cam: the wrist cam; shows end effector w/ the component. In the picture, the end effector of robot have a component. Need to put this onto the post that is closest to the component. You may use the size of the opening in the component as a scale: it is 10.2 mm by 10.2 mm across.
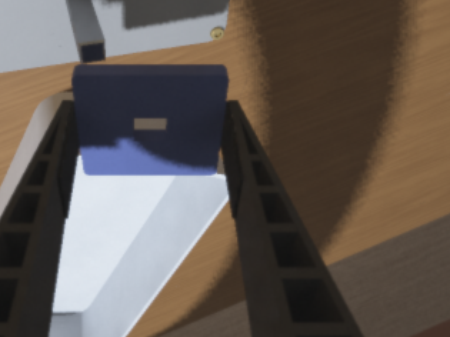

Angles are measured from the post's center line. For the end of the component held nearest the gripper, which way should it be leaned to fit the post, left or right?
right
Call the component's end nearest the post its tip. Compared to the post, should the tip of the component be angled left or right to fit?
Left.
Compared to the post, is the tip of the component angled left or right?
Right.
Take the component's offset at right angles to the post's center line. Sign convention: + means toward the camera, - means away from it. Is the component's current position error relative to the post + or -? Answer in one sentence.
The error is -.
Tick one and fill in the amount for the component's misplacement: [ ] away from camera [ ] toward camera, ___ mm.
Away from camera, 17.6 mm
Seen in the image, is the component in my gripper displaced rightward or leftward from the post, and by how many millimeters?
Rightward, 10.6 mm
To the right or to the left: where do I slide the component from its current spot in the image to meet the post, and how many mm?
To the left, 10.6 mm
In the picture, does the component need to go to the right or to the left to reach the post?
It needs to go to the left.
